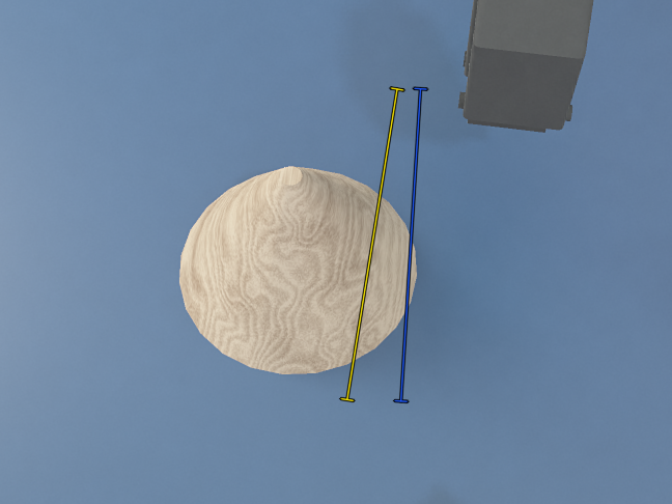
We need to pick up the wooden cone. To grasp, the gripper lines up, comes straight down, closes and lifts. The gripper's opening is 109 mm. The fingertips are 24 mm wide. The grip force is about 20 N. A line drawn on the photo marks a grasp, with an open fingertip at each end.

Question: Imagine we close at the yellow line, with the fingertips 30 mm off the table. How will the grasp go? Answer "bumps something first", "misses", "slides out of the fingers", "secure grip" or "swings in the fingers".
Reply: slides out of the fingers
